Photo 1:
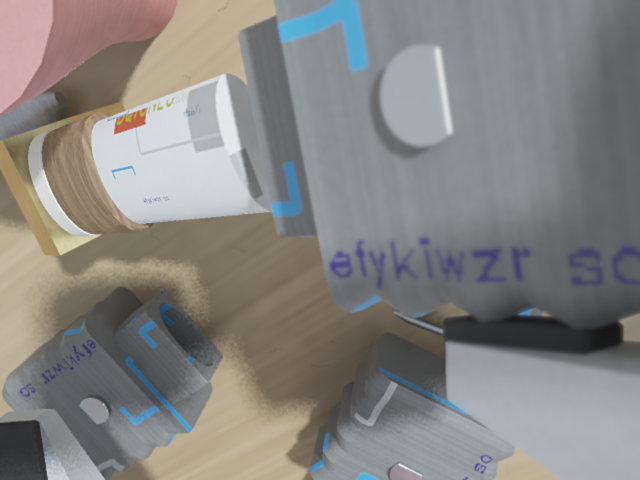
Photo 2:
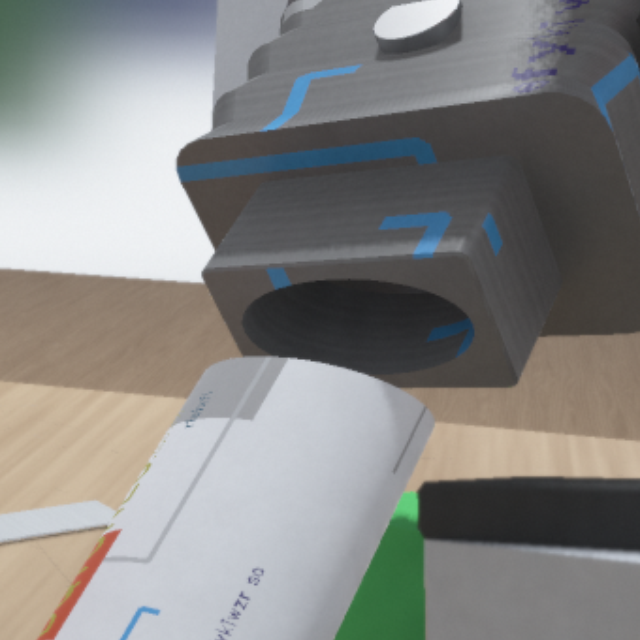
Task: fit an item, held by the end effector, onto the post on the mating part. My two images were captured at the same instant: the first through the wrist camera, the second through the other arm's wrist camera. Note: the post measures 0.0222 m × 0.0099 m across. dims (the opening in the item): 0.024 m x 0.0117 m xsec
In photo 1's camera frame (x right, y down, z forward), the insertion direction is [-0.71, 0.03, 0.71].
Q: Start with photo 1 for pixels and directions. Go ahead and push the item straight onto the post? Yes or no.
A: No. Turn the item 12° anticlockwise, as seen from its rear end. Then push it straight on.

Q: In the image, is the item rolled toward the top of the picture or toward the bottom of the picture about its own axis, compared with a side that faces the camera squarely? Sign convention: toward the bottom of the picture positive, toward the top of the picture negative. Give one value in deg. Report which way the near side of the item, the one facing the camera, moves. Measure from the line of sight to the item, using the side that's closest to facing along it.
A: -3

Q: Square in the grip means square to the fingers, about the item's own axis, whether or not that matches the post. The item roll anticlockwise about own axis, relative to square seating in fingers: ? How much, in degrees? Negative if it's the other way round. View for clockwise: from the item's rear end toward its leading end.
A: 15
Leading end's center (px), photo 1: [297, 130]
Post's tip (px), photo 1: [252, 144]
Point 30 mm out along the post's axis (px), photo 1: [410, 109]
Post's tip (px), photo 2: [313, 400]
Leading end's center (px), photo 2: [352, 328]
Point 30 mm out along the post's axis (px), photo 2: [427, 195]
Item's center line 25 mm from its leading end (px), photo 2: [442, 168]
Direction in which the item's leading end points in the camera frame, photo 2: [-0.46, 0.67, -0.58]
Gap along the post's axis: 10 mm
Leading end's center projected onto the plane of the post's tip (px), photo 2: [310, 403]
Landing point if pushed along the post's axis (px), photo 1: [253, 141]

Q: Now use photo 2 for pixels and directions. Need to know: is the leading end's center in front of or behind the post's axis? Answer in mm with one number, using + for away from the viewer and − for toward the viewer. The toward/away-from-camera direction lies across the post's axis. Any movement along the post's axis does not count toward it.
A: 1

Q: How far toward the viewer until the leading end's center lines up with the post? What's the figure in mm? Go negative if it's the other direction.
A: 1
